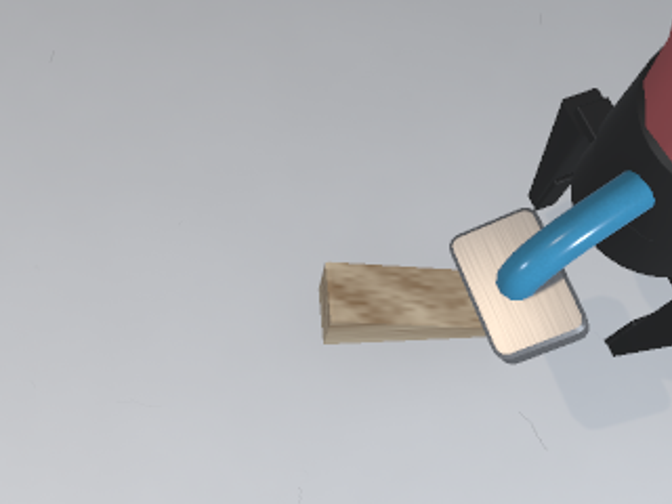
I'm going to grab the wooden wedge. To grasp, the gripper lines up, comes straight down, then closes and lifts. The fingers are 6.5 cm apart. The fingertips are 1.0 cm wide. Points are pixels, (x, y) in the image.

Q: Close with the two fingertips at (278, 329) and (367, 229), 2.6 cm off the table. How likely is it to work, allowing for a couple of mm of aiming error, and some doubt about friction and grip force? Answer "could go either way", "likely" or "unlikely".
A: unlikely
